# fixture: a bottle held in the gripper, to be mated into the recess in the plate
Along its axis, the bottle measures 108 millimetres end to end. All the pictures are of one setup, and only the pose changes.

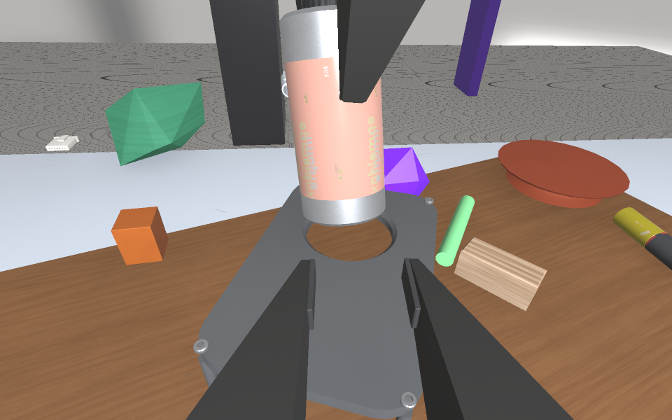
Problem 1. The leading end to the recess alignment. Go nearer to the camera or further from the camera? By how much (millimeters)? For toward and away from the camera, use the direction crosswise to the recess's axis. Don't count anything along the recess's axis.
6.5 mm nearer
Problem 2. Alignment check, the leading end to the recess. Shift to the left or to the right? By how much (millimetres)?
3.4 mm right
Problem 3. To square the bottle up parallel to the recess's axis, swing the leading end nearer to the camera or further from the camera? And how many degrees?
15 degrees further
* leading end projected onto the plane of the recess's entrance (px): (343, 220)

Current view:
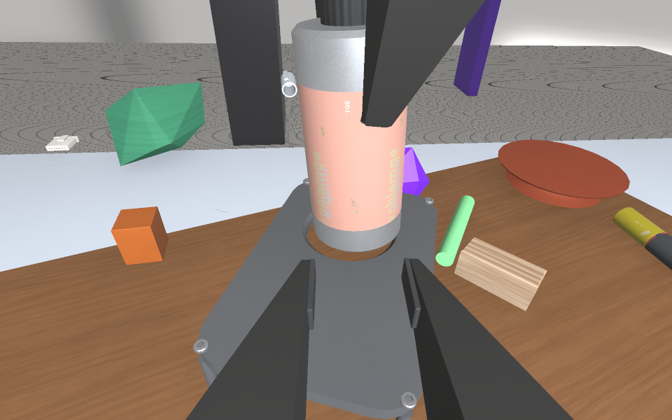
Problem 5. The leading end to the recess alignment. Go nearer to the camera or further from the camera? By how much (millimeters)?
3.7 mm further
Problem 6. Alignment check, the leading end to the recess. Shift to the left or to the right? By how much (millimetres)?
3.8 mm left
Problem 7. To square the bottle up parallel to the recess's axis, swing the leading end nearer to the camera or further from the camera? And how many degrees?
1 degree further
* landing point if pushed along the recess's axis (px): (356, 232)

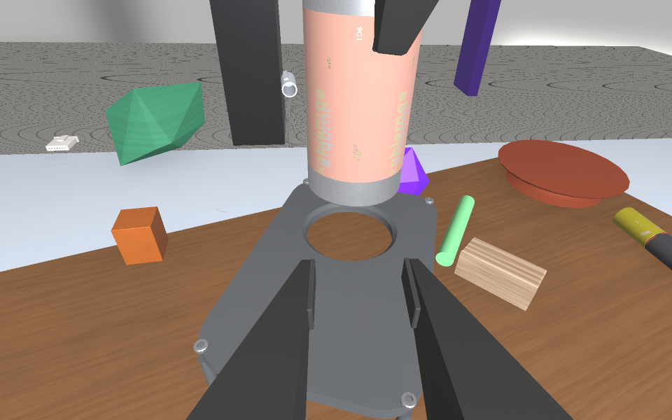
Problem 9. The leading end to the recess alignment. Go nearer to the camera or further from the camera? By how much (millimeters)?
0.6 mm nearer
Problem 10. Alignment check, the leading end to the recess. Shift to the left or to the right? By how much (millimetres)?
0.7 mm left
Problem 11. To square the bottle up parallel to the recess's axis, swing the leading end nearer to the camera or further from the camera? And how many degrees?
0 degrees
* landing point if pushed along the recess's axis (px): (351, 227)

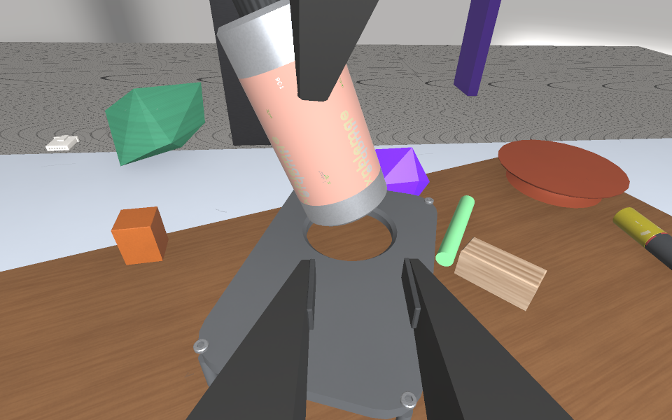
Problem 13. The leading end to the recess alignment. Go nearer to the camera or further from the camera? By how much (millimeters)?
5.6 mm nearer
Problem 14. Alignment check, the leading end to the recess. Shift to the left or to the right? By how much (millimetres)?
2.0 mm right
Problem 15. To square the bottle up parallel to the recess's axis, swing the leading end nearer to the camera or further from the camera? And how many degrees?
2 degrees further
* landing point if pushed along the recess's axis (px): (346, 221)

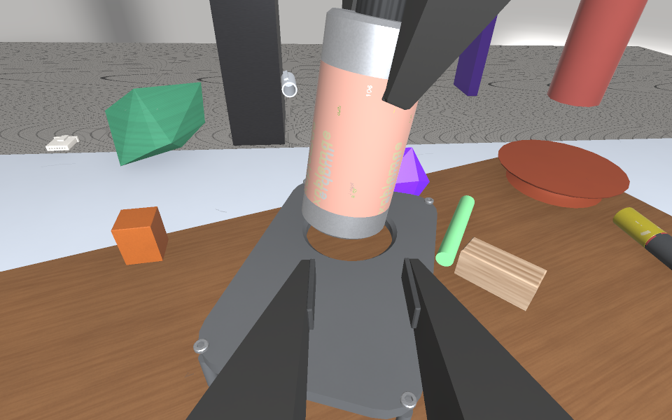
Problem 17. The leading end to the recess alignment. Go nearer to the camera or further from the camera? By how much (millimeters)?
2.6 mm nearer
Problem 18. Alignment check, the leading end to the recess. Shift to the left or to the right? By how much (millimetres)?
3.9 mm right
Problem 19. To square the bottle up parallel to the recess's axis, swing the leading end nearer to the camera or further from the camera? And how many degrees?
5 degrees further
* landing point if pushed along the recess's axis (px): (342, 224)

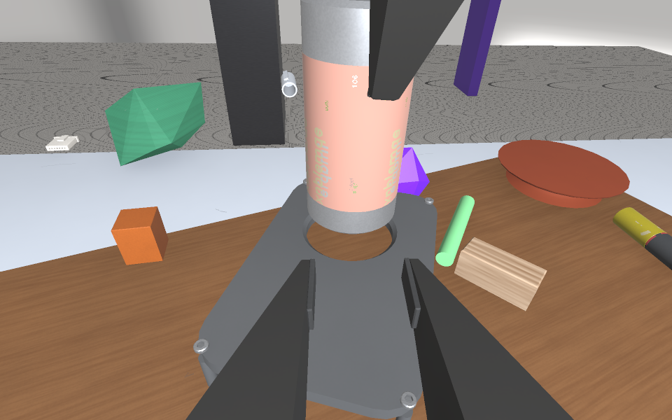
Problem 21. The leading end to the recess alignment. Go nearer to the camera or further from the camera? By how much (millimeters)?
0.0 mm
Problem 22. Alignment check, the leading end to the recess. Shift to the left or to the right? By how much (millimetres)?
0.0 mm
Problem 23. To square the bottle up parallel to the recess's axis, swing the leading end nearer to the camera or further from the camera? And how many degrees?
0 degrees
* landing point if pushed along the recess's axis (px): (349, 228)

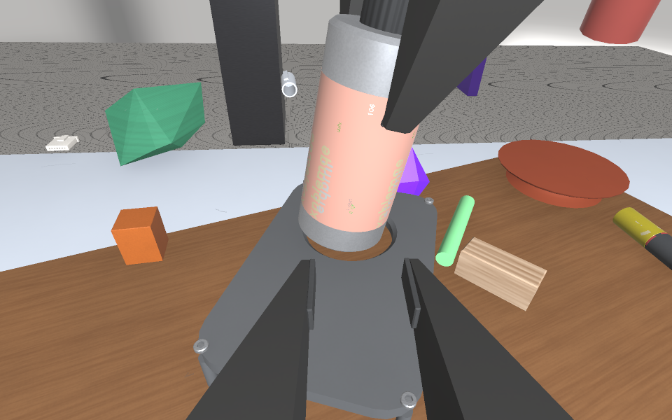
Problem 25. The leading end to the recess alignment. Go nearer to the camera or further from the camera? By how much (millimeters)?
2.9 mm further
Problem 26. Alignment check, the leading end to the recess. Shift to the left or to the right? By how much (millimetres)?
5.3 mm right
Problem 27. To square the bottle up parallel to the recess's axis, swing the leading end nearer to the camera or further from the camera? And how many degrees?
1 degree further
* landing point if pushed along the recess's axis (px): (339, 231)

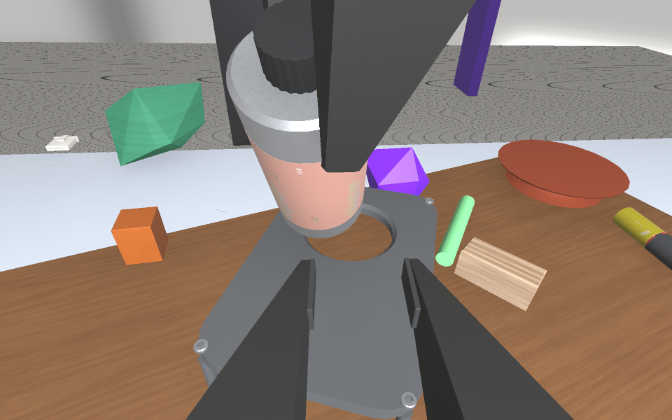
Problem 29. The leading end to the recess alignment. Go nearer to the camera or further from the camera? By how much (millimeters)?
8.5 mm nearer
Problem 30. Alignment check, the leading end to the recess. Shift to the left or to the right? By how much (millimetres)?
15.8 mm right
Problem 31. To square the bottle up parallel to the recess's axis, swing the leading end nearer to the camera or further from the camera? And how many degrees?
31 degrees nearer
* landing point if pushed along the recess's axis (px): (321, 218)
